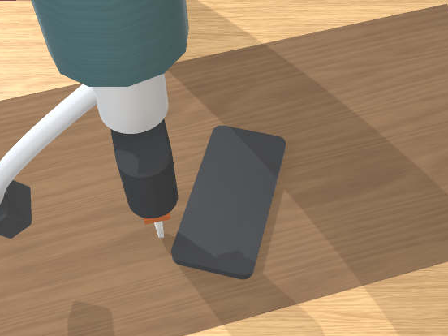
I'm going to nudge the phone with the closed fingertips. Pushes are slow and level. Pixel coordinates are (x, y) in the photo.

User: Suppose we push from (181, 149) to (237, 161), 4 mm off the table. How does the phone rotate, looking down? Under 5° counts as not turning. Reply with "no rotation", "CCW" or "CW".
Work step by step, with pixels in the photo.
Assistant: In the photo, it goes mostly right.
The center of mass is at (231, 196).
The push's line passes above the center of mass.
Pushing right, above the center of mass, turns it clockwise.
Answer: CW
